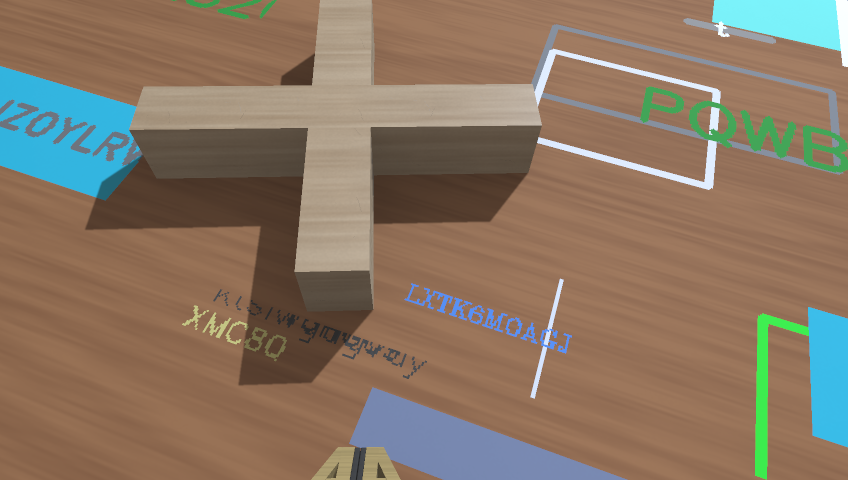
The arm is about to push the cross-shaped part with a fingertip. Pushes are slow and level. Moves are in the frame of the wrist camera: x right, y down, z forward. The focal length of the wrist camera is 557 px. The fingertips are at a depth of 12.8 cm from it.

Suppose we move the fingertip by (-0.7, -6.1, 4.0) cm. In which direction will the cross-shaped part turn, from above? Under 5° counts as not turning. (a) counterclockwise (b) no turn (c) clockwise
b
